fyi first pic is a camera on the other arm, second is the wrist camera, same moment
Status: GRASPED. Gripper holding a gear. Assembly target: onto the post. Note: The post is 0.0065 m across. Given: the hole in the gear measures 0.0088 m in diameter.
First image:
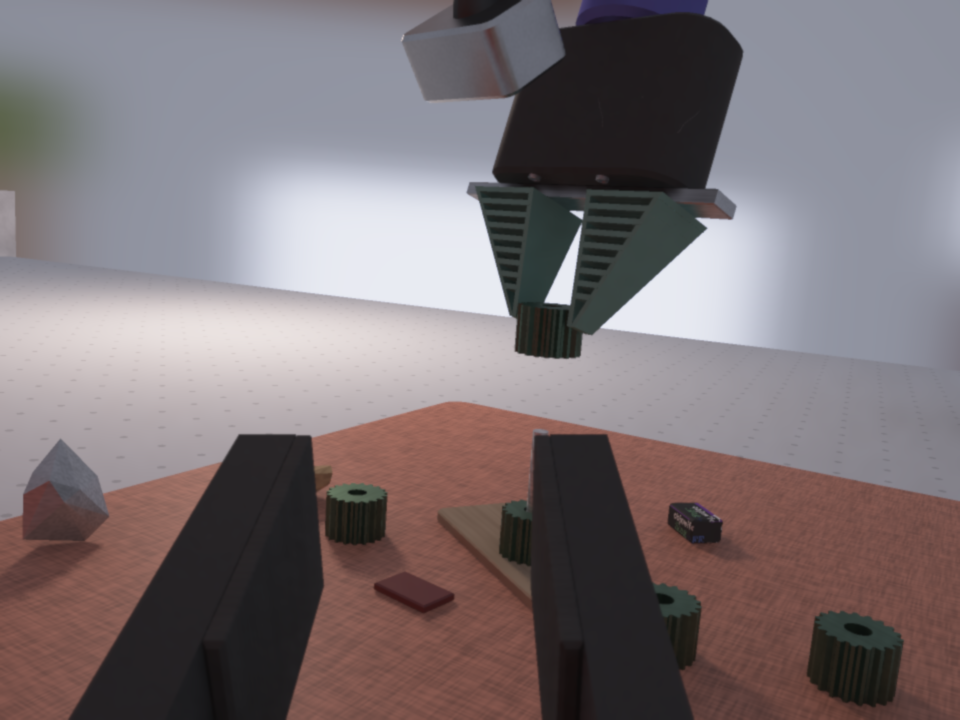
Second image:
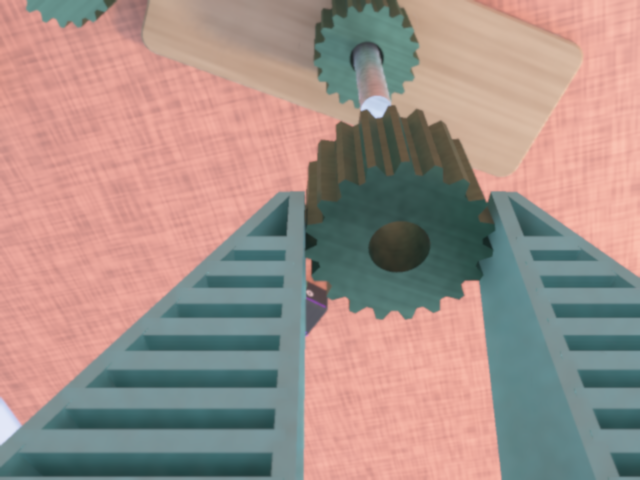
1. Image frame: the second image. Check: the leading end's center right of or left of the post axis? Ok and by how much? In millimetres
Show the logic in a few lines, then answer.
Leading end at [387, 182], post at [376, 110]
Gap along the axis ≈ 32.5 mm
Pushed straight on, it lands at [373, 107]
Its miss has a component of 2.2 px left
Scale that way ≈ 4.84 px/mm
Offset = 2.2 / 4.84 = 0.5 mm
Answer: left, 0.5 mm
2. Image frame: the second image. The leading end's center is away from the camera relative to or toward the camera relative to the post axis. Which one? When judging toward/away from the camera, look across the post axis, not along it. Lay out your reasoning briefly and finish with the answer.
The second image: leading end at [387, 182], post at [376, 110]
The first image: leading end at [547, 353], post at [540, 431]
Let g be the gap along the axis, d the offset away from the second image's camera, and s the offset to the right in the second image
s ≈ -0.5 mm
In the second image it looks 11.8 mm out along the axis: 0.39 g + 0.92 d = 11.8
In the first image it looks 31.3 mm out along the axis: 0.97 g + 0.22 d + 0.11 s = 31.3
Solving: g = 32.5 mm, d = -1.0 mm
Answer: toward
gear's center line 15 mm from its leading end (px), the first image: [550, 316]
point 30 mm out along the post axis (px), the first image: [546, 359]
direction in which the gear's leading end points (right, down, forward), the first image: [-0.07, 0.98, 0.16]
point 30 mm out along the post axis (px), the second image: [389, 179]
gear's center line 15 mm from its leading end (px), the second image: [396, 231]
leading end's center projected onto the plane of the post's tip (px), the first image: [540, 431]
